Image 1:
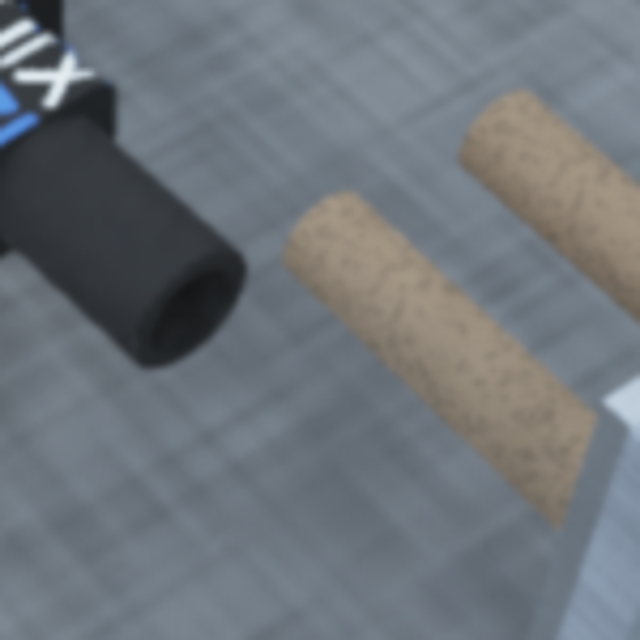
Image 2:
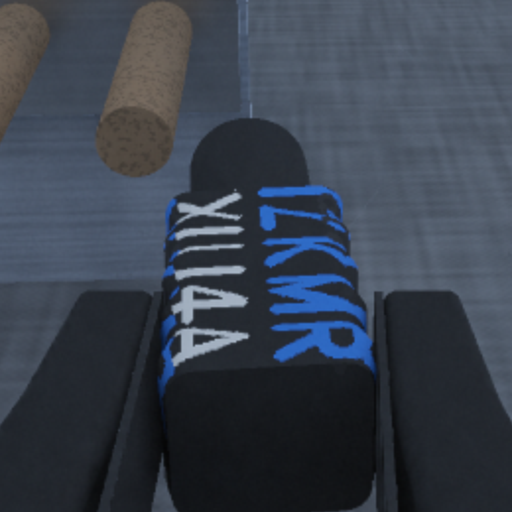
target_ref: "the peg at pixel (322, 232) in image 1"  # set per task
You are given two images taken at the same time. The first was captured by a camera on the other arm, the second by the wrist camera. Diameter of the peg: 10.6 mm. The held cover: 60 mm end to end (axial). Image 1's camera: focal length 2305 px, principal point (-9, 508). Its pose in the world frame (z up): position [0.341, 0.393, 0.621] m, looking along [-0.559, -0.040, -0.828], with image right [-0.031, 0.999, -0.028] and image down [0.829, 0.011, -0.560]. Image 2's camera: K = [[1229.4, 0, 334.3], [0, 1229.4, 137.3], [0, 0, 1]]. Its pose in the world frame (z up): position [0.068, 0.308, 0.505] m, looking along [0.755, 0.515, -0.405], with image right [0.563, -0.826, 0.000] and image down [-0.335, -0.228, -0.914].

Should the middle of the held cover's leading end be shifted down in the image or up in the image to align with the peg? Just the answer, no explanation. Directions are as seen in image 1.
up

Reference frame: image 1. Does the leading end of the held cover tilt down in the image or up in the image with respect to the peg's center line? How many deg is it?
up, 3°

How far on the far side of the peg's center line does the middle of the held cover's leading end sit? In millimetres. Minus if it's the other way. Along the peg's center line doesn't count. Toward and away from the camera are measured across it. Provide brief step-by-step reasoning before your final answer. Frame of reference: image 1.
Image 1: leading end at (191, 311), peg at (322, 232)
Image 2: leading end at (248, 170), peg at (134, 142)
Let g be the gap along the axis, d the offset away from image 1's camera, and s the offset downward in image 1
s ≈ 15.4 mm
In image 1 it looks 4.1 mm out along the axis: 0.89 g - 0.46 d + 0.02 s = 4.1
In image 2 it looks 0.1 mm out along the axis: 0.42 g + 0.88 d + 0.22 s = 0.1
Solving: g = 1.9 mm, d = -4.6 mm
=> -4.6

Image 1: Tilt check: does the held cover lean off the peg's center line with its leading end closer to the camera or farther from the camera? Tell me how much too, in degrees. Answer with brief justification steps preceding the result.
Leading end at (191, 311)
20 mm back along its center line: (70, 201)
If it were straight, that would be at (78, 197)
The difference has a component of 2.5 px closer to the camera
At about 4.91 px/mm, that's 2.5 / 4.91 = 0.5 mm
Its tail end leans asin(0.5 / 20) = 1° that way, so its leading end points farther from the camera
=> farther, 1°
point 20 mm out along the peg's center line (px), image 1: (204, 121)
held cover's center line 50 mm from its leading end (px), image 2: (266, 382)
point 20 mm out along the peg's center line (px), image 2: (117, 208)
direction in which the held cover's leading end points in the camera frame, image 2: [-0.10, -0.40, 0.91]
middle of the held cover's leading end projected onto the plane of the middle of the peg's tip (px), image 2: (248, 164)
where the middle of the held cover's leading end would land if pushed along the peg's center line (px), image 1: (203, 322)
